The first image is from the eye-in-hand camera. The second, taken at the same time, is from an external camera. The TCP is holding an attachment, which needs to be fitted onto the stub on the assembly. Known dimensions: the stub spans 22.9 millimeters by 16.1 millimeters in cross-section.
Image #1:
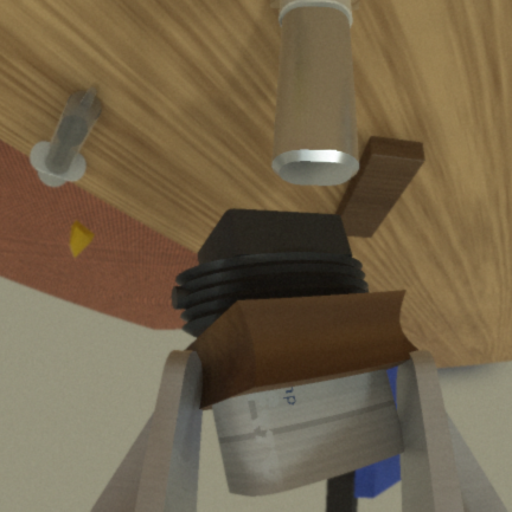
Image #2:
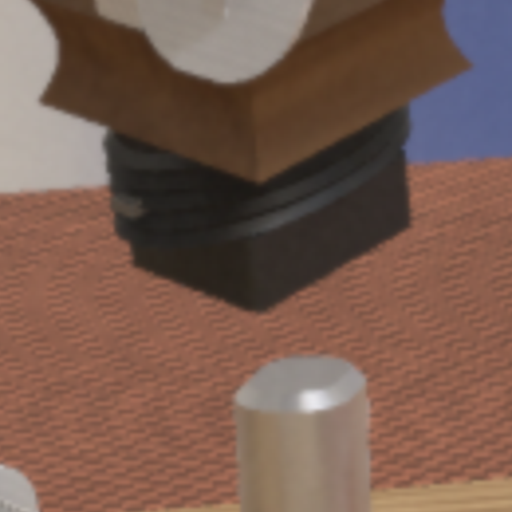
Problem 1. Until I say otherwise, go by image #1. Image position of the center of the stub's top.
[315, 173]
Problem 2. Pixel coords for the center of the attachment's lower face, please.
[267, 234]
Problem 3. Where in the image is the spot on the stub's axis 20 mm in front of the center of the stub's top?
[314, 245]
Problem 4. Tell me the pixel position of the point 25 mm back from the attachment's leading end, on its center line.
[288, 328]
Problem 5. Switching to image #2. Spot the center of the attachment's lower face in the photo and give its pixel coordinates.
[273, 245]
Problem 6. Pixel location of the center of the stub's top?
[300, 374]
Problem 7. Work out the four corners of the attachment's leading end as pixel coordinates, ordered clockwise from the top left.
[126, 265], [286, 178], [417, 225], [258, 317]
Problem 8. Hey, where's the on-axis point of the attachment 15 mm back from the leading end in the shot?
[263, 147]
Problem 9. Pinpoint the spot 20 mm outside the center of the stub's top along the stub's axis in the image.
[293, 229]
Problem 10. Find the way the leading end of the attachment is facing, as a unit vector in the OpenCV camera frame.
[0.04, 0.84, 0.55]
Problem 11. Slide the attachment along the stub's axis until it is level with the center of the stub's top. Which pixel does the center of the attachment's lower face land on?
[278, 349]
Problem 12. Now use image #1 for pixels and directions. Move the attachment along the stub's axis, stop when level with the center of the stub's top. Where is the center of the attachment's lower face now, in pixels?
[270, 184]
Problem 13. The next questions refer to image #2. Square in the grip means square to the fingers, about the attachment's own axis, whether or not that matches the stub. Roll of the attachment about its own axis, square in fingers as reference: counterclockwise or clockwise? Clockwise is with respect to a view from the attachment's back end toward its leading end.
clockwise
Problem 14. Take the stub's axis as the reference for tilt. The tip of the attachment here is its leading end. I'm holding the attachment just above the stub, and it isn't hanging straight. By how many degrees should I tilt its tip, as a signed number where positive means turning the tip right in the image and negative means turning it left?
-3°
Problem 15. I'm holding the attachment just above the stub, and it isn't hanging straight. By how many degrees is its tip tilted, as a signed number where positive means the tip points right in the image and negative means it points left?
3°
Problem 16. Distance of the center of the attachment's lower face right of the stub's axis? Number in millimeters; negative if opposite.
-2.9
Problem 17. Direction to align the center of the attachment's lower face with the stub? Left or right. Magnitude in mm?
2.9 mm right
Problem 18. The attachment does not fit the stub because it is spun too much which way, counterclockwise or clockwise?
clockwise
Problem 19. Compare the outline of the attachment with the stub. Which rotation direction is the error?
Clockwise
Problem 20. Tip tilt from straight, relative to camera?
14° away from the camera.
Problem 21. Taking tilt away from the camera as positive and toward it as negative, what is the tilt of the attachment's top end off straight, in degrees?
-14°
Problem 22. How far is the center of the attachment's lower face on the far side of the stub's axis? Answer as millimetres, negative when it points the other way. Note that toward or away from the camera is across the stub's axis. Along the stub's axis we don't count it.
13.2
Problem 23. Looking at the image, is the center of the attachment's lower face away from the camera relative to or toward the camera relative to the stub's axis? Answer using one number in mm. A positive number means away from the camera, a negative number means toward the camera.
13.2
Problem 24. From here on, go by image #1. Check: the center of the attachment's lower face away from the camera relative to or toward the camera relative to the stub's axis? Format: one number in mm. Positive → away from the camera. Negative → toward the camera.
6.8
